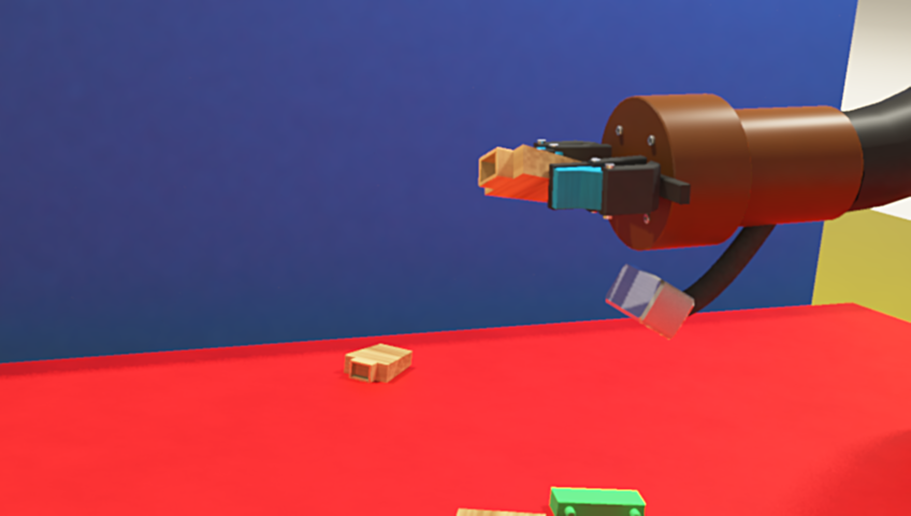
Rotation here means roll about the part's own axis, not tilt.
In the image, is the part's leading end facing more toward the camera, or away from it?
Toward
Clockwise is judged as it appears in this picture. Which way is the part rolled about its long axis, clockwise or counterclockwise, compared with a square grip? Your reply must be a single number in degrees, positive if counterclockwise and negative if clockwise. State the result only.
27.6
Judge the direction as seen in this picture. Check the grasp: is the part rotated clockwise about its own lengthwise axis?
No
